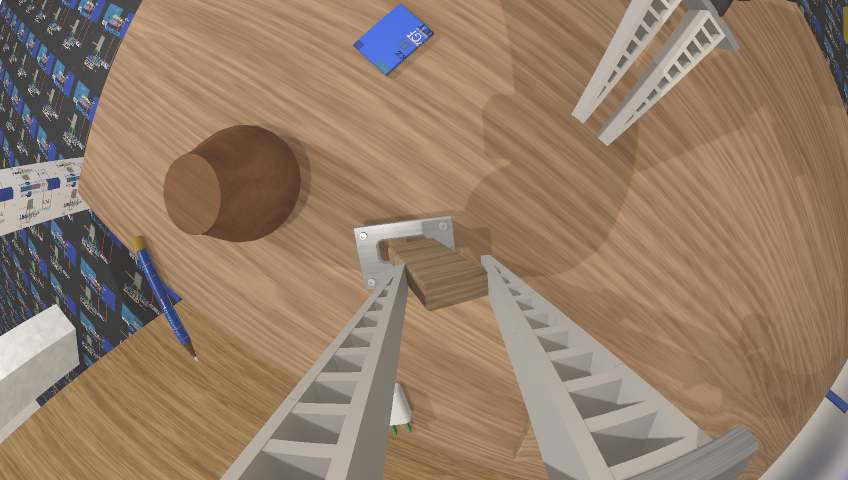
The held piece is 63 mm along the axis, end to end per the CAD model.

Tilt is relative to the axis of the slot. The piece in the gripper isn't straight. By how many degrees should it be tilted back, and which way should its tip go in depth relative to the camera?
6°, tip toward the camera

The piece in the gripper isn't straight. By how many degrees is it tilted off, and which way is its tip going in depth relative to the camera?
6°, tip away from the camera

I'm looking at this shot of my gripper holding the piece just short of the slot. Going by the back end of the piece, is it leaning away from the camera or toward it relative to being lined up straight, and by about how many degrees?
Toward the camera, 6°

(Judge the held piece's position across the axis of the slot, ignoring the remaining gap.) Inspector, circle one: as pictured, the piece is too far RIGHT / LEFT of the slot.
Right

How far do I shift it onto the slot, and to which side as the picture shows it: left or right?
5.5 mm to the left

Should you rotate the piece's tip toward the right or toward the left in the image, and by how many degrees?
Toward the right, 18°

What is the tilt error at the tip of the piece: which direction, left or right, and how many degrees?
Left, 18°

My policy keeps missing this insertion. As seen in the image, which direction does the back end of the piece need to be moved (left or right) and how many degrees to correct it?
Left, 18 degrees

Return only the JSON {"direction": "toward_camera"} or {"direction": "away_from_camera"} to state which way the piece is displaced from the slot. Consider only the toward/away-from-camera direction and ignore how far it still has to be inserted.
{"direction": "toward_camera"}

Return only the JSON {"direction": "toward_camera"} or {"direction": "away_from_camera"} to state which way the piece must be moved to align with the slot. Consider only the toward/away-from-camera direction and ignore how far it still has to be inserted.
{"direction": "away_from_camera"}
